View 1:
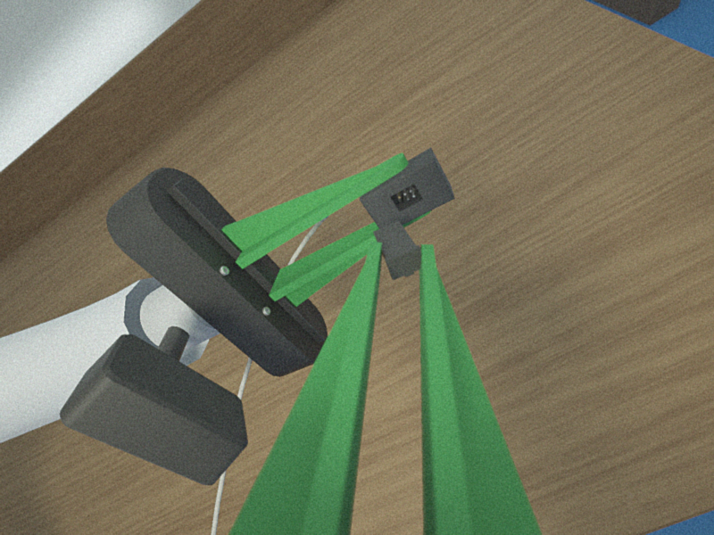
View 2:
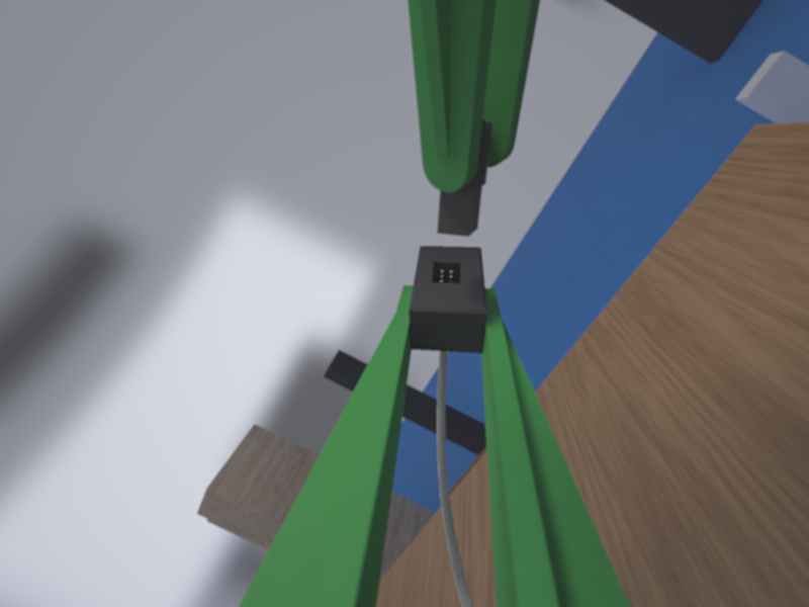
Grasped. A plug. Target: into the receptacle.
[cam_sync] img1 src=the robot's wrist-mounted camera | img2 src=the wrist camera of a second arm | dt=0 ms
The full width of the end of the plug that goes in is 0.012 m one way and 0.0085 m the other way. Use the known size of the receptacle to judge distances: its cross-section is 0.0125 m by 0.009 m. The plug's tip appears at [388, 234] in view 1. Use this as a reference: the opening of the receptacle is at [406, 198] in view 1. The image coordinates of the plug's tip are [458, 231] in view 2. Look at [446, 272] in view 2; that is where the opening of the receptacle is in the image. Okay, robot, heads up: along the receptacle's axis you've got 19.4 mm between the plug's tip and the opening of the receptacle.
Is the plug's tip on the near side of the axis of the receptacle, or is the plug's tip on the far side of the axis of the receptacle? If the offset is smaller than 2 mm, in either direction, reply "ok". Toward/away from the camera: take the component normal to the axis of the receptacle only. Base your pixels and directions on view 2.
Near side
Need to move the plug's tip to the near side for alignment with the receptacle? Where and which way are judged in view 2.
No
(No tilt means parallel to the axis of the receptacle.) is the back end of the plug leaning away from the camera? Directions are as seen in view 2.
yes
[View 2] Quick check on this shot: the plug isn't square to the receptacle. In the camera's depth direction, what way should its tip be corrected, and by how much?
Away from the camera, 16°
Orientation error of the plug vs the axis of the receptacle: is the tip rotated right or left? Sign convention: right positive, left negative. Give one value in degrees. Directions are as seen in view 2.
-2
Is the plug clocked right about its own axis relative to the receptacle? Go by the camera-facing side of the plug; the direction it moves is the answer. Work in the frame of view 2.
No
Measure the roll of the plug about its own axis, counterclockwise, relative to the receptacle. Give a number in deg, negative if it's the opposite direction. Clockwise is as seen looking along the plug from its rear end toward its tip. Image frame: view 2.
-13
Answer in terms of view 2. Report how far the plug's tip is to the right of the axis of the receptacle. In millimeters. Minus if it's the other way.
+3
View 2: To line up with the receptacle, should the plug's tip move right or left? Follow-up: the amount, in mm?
3 mm left
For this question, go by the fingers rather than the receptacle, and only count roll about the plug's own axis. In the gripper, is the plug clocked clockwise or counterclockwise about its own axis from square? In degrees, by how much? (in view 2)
19° counterclockwise
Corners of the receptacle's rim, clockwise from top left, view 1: [389, 196], [414, 183], [423, 199], [399, 211]
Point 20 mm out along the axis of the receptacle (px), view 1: [407, 218]
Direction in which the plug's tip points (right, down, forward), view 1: [-0.16, -0.49, 0.86]
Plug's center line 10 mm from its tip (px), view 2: [461, 193]
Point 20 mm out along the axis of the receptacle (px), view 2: [448, 213]
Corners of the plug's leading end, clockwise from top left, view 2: [436, 233], [448, 226], [477, 229], [469, 237]
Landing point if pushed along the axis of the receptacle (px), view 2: [455, 291]
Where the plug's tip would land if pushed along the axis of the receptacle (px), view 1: [389, 213]
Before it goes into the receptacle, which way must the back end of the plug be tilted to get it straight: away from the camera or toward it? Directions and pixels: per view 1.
The back end must be tilted 6° away from the camera.
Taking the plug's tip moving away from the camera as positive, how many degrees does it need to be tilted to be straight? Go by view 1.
-6°
